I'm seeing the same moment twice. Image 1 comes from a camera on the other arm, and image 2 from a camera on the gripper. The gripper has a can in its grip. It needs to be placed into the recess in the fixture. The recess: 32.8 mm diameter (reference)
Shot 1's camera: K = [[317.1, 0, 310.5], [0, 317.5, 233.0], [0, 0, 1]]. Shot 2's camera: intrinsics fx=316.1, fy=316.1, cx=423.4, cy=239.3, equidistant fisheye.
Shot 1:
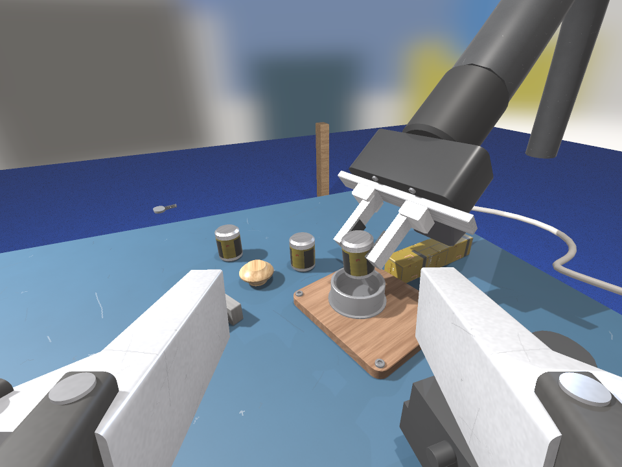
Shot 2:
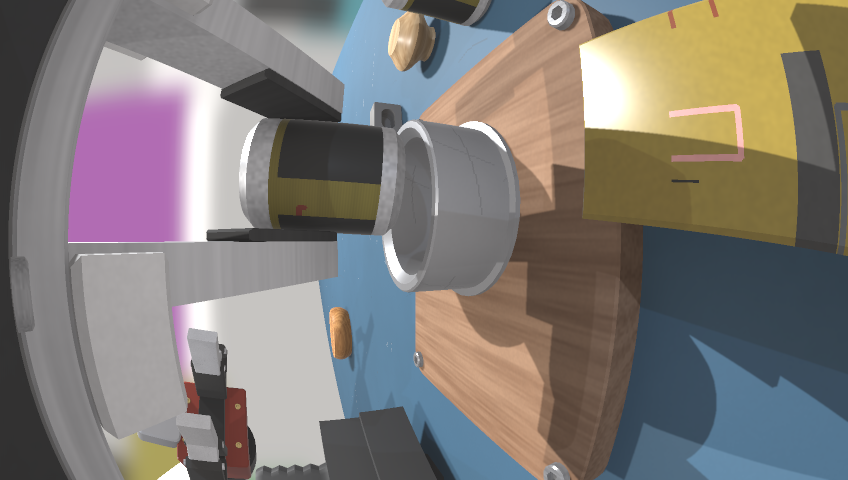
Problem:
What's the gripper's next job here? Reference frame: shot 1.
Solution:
Swing the can's tail end 5.8° right, pivoting on its leading end. Move the can 7.1 mm towards the camera. Then slide it straight in.
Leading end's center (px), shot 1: [359, 271]
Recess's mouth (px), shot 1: [357, 280]
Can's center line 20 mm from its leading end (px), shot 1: [357, 249]
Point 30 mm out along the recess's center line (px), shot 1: [359, 246]
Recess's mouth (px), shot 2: [401, 205]
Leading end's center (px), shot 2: [394, 182]
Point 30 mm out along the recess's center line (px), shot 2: [271, 202]
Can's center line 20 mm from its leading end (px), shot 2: [302, 175]
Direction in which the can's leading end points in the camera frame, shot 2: [0.96, 0.05, 0.29]
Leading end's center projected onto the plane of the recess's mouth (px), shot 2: [409, 183]
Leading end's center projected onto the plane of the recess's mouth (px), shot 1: [359, 275]
